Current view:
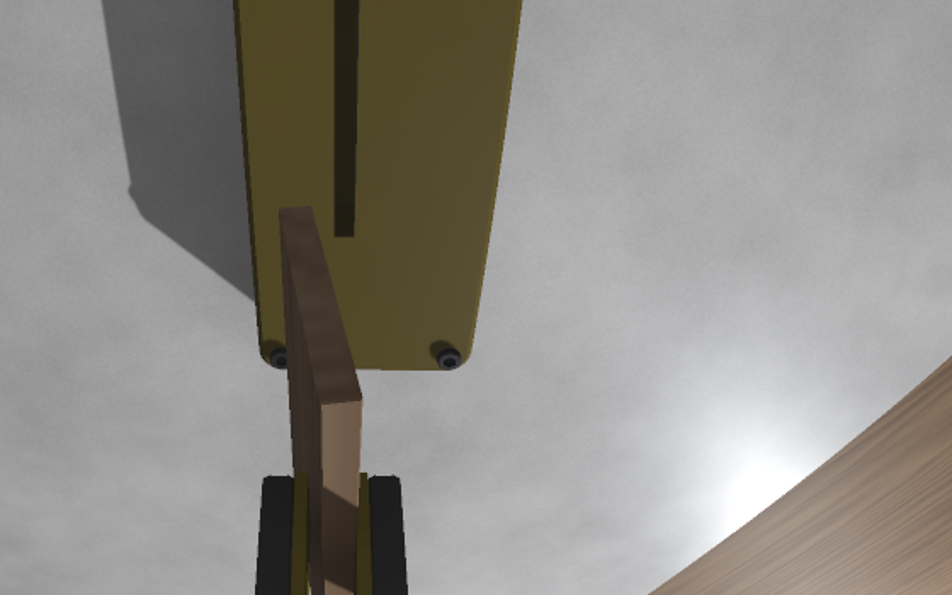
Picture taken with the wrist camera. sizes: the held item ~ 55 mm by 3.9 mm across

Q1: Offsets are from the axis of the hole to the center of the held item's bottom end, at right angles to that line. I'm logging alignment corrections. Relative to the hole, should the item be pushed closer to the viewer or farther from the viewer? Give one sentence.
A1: It should be pushed closer to the viewer.

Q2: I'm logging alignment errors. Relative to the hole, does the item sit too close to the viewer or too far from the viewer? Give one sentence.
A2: It sits too far from the viewer.

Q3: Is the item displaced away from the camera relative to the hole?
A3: Yes

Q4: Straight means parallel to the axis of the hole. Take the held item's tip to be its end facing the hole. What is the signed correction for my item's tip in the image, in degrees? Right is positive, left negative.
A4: 9°

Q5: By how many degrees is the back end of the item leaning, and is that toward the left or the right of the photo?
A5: 9°, toward the right.

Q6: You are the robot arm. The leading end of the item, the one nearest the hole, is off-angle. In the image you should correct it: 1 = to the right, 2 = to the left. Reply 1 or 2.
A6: 1

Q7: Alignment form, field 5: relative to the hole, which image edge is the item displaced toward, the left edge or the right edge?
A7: Left edge

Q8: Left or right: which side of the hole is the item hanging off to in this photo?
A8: left
